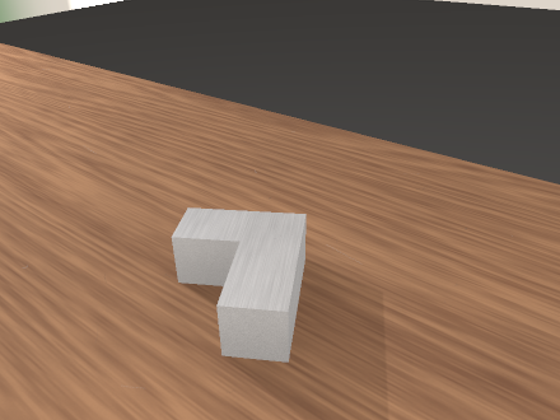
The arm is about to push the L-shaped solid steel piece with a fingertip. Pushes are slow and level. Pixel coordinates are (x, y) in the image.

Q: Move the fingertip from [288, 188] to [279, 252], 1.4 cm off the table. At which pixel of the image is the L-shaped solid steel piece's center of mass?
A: [250, 268]

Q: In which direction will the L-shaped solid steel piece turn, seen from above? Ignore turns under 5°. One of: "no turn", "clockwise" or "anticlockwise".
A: clockwise
